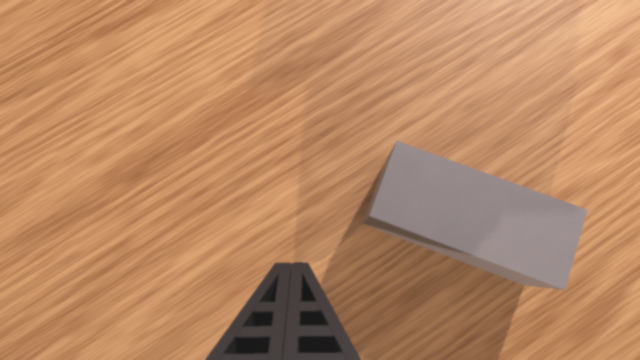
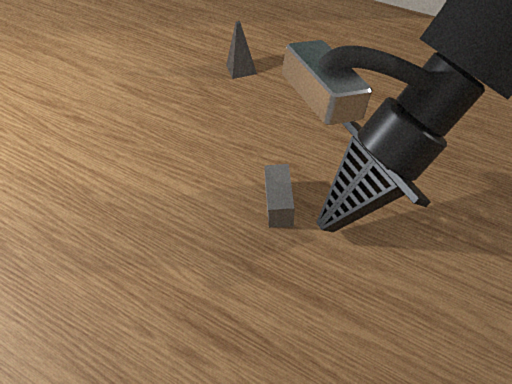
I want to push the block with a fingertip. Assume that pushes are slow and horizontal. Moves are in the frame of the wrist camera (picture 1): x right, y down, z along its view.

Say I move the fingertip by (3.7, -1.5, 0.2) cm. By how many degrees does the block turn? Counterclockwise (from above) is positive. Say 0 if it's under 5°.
-20
